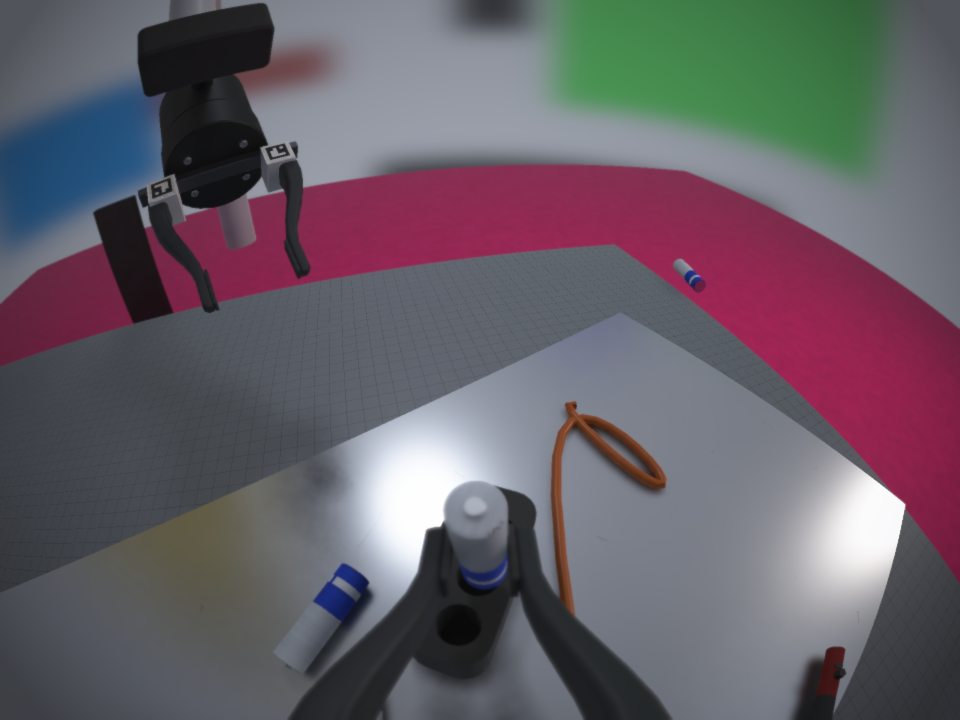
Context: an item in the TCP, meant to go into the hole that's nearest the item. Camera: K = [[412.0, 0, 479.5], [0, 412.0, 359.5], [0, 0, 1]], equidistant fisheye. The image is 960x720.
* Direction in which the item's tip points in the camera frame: [0.05, 0.70, 0.71]

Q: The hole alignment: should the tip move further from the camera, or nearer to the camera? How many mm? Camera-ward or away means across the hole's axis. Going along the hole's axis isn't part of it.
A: Further, 2 mm

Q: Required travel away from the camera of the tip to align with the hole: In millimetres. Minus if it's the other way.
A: 2
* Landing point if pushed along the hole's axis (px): (484, 580)
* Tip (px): (484, 568)
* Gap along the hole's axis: 11 mm

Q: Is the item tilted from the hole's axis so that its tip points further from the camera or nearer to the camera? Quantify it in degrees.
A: Further, 8°

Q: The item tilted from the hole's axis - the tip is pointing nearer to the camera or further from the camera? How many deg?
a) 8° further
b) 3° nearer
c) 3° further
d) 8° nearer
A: a
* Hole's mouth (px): (478, 576)

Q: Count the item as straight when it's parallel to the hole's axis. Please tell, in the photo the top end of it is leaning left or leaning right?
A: left
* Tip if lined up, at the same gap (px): (478, 564)
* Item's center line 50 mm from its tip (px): (474, 508)
